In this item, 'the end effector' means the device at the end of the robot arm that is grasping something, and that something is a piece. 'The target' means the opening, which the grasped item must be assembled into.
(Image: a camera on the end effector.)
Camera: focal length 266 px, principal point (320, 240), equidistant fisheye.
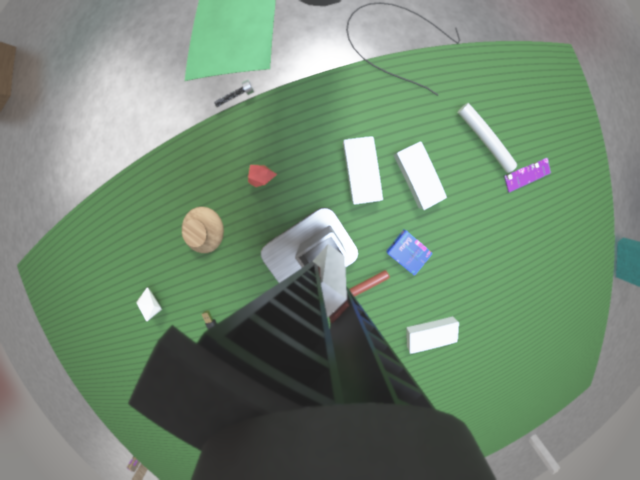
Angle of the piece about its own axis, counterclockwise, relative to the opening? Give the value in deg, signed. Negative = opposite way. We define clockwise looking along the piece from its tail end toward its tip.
+18.1
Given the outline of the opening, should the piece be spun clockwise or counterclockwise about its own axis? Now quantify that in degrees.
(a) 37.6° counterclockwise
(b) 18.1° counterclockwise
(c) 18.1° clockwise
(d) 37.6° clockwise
c
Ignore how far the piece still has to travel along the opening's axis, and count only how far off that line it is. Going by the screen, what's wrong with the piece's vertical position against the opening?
It's low
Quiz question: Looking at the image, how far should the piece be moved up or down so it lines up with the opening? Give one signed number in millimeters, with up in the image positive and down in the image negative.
+1.5 mm
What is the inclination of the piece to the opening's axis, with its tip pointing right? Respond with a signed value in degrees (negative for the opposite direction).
+3.6
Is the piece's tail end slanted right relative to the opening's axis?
No
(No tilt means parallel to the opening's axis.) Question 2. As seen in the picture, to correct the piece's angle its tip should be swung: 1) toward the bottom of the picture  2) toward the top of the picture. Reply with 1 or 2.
1
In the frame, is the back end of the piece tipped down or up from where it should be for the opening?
down
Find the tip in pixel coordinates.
(324, 263)
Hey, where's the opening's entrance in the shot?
(321, 257)
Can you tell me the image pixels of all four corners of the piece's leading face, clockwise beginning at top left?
(328, 243), (344, 256), (321, 282), (305, 270)
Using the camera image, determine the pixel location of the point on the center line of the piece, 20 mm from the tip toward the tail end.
(322, 275)
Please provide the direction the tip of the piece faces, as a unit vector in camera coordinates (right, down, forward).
[0.07, -0.31, 0.95]
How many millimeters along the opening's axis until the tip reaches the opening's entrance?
Can't tell exactly from nearly end-on: roughly 4 to 25 mm. A side view would help.
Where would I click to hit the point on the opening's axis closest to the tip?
(321, 261)
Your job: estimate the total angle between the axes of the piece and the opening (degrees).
7.8
